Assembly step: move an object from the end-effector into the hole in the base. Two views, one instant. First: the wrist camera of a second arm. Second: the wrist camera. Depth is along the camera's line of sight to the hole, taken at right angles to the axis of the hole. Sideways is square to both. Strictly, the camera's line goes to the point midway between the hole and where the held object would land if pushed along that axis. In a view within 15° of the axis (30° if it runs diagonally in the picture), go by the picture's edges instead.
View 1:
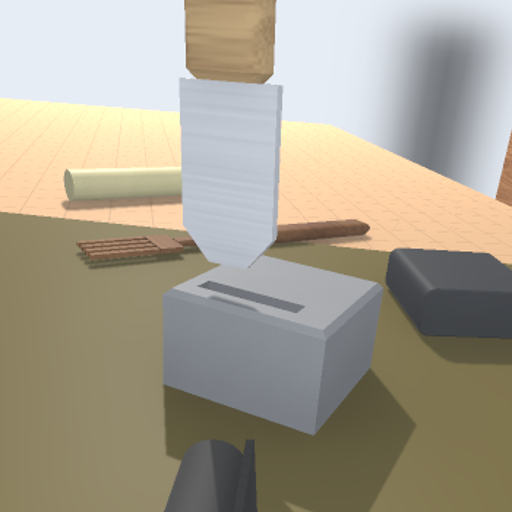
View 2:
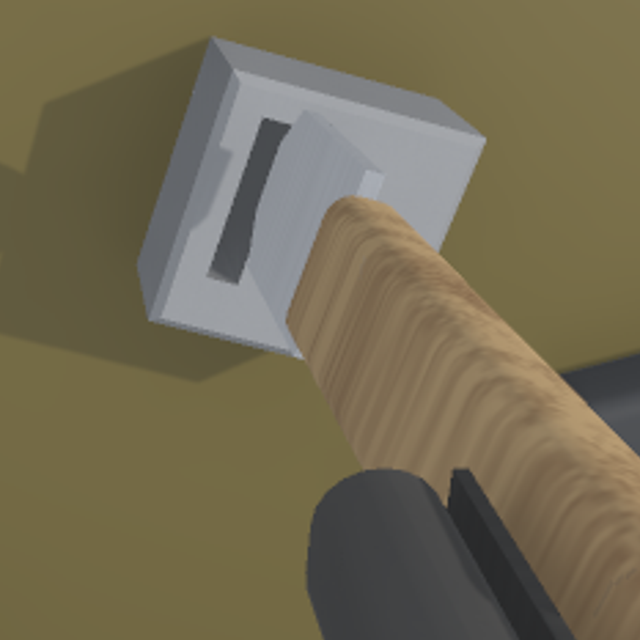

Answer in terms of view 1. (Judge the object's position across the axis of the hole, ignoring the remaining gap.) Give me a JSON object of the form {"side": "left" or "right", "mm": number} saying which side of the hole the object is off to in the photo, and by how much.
{"side": "left", "mm": 6}

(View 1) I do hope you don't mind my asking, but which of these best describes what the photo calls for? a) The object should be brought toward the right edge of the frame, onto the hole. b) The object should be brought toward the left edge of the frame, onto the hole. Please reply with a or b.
a

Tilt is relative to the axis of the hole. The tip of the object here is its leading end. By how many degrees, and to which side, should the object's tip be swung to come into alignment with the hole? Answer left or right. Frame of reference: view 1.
2 degrees, left

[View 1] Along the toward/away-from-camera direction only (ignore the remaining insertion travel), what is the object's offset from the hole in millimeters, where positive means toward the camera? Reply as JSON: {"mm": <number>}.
{"mm": -3}

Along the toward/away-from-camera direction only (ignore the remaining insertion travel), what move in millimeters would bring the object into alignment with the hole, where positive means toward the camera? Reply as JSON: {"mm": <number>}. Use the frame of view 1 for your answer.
{"mm": 3}

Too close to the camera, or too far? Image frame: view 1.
Too far.
